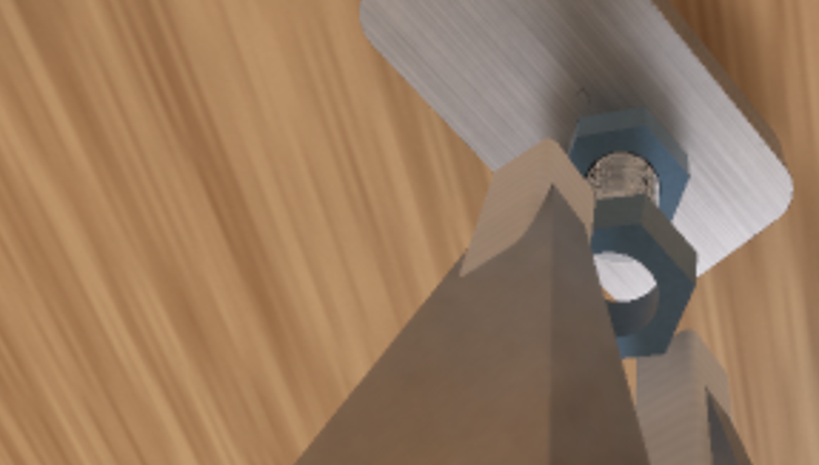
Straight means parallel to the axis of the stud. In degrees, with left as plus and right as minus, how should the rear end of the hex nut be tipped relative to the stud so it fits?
-4°
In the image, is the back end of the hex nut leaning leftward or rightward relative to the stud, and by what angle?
Leftward, 4°
